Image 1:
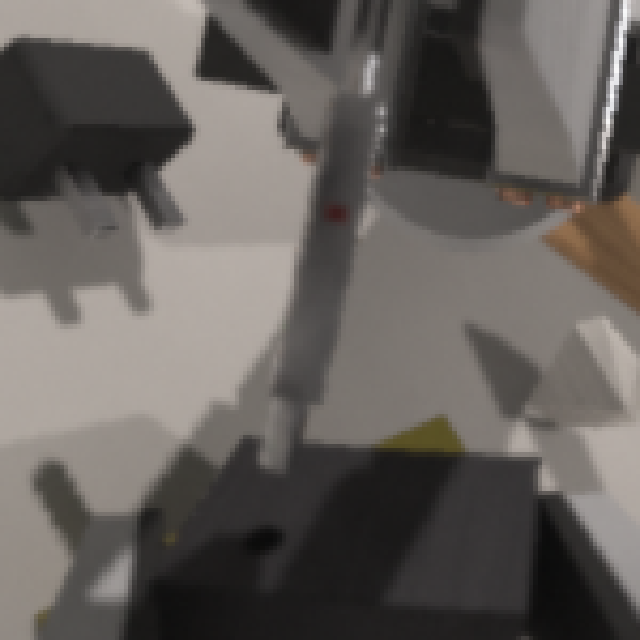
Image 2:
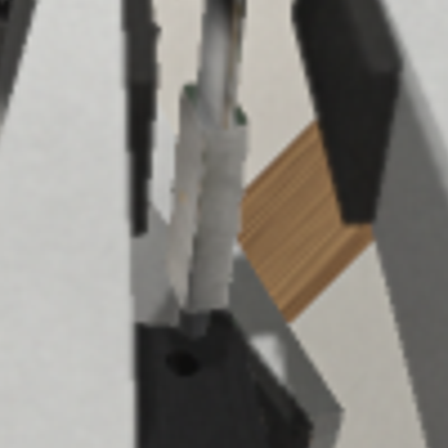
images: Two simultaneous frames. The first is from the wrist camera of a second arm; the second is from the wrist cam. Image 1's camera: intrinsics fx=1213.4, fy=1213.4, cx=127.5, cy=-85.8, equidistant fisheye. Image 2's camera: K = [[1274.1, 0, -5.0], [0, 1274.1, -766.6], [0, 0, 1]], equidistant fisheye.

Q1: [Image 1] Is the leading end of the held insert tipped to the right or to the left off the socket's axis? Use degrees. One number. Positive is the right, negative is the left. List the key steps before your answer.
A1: Leading end at (277, 464)
30 mm back along its center line: (357, 93)
If it were straight, that would be at (278, 90)
The difference has a component of 82.0 px to the right
At about 13.22 px/mm, that's 82.0 / 13.22 = 6.2 mm
Its tail end leans asin(6.2 / 30) = 12° that way, so its leading end points to the left
=> -12
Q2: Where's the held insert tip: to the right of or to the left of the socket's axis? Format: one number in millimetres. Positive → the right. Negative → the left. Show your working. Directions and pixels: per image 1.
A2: Leading end at (277, 464), socket at (263, 540)
Gap along the axis ≈ 6.3 mm
Pushed straight in, it lands at (276, 532)
Its miss has a component of 12.6 px to the right
Scale that way ≈ 12.62 px/mm
Offset = 12.6 / 12.62 = 1.0 mm
=> 1.0
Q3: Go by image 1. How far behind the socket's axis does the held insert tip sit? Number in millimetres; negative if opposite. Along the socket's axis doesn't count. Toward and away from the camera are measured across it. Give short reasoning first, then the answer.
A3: Image 1: leading end at (277, 464), socket at (263, 540)
Image 2: leading end at (191, 323), socket at (182, 363)
Let g be the gap along the axis, d the offset away from image 1's camera, and s the offset to the right in image 1
s ≈ 1.0 mm
In image 1 it looks 6.1 mm out along the axis: 0.87 g + 0.5 d = 6.1
In image 2 it looks 4.3 mm out along the axis: 0.83 g - 0.5 d - 0.25 s = 4.3
Solving: g = 6.3 mm, d = 1.3 mm
=> 1.3
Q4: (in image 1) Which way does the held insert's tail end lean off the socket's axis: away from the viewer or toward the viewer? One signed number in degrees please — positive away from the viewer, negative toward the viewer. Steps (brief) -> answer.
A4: If it were straight, the held insert would be seen about 64° from end-on
It's seen about 76° from end-on
Its tail end leans 76 - 64 = 12° away from the viewer, so its leading end points toward the viewer
=> 12
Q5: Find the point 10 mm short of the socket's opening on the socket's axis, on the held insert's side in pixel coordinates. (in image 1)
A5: (265, 429)
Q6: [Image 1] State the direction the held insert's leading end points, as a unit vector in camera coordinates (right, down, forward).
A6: [-0.21, 0.96, -0.17]
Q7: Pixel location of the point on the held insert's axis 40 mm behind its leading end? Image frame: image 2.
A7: (223, 11)
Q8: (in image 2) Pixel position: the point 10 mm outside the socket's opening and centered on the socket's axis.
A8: (204, 287)
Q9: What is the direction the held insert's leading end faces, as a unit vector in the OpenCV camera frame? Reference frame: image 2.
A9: [0.00, 1.00, -0.01]
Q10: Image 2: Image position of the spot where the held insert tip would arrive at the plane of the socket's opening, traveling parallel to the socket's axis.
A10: (177, 370)
